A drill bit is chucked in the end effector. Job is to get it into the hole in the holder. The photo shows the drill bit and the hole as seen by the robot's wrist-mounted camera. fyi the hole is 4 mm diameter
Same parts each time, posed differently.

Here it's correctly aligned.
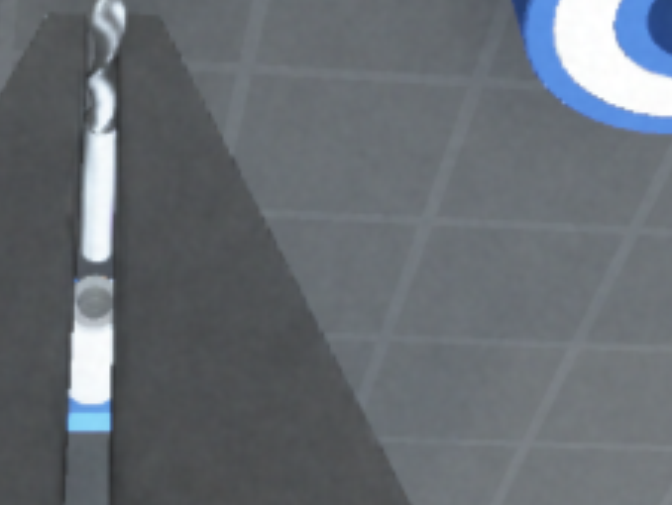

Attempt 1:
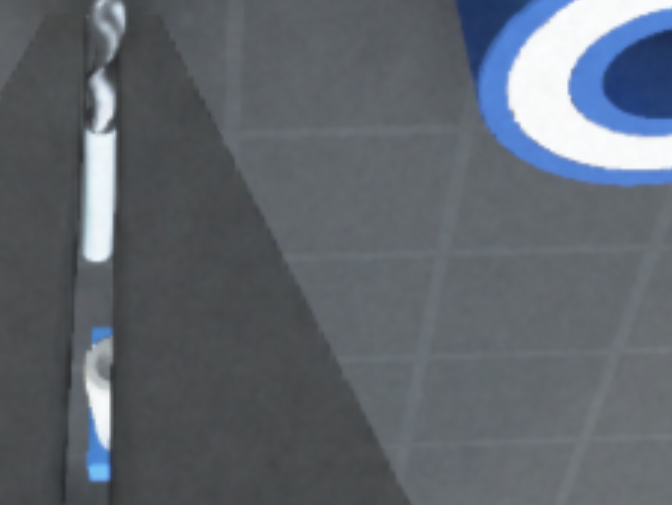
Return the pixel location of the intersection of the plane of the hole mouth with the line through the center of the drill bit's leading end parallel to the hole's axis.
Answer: (115,340)

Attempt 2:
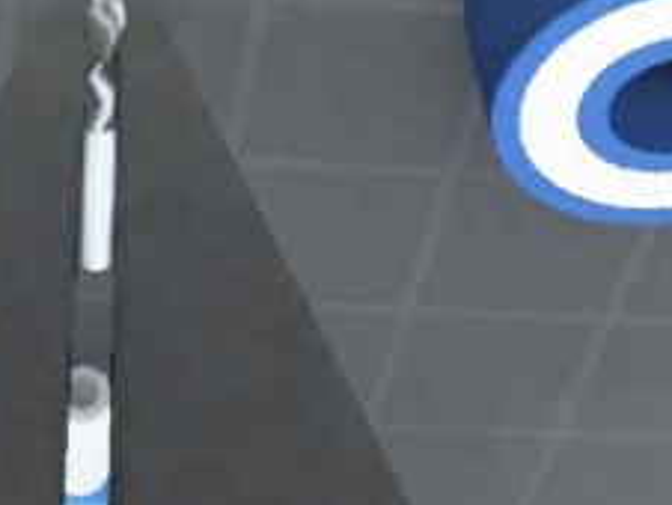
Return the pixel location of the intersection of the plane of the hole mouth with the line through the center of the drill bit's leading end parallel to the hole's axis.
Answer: (90,386)

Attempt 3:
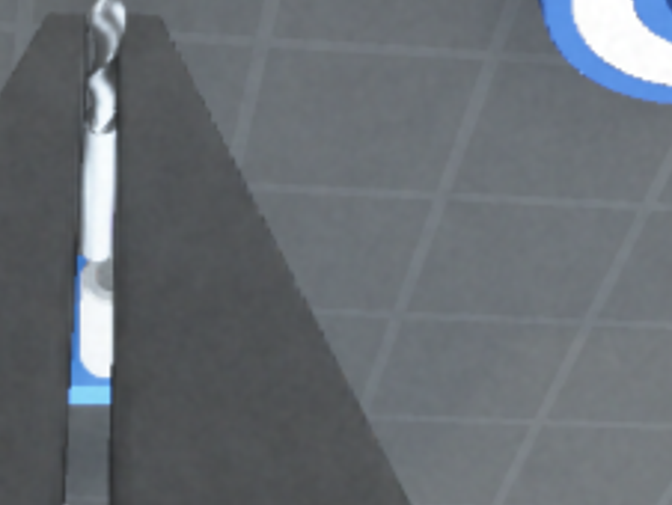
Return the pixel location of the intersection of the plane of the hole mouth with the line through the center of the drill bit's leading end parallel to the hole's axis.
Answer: (95,292)

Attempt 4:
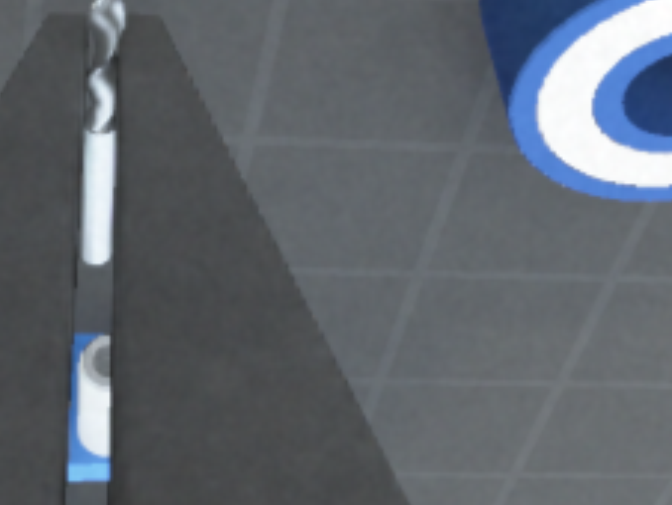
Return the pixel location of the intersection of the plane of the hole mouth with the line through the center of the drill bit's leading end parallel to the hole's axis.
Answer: (91,377)

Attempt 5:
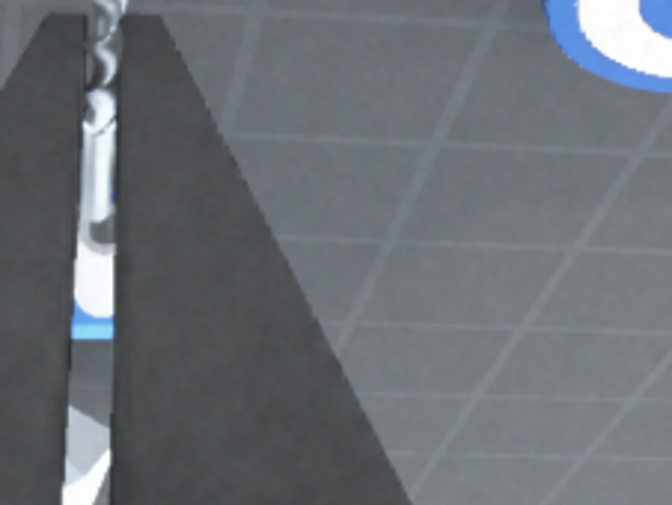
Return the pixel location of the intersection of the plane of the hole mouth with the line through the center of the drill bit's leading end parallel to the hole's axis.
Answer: (94,225)

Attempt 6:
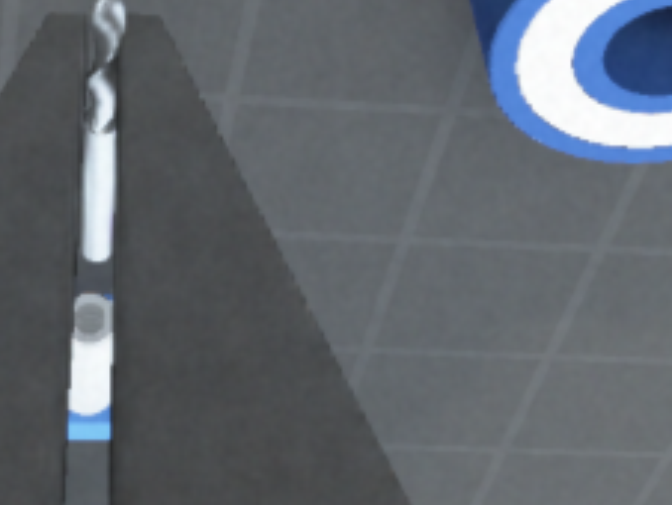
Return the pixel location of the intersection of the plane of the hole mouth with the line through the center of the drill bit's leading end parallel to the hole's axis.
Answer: (92,355)

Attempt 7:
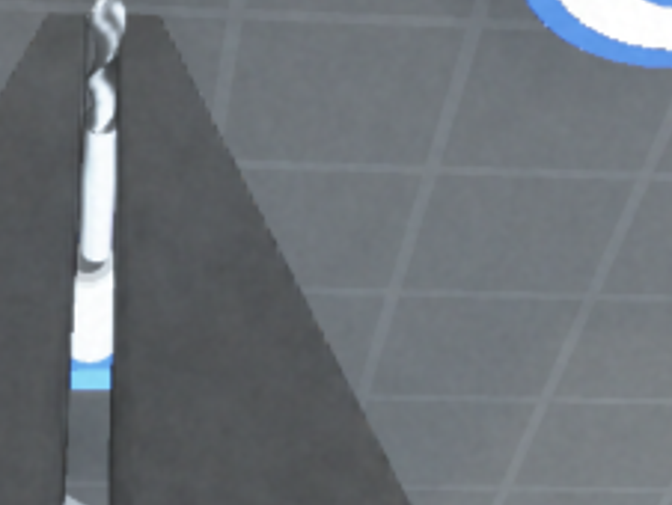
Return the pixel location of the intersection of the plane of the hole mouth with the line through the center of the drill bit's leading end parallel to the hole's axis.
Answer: (97,262)
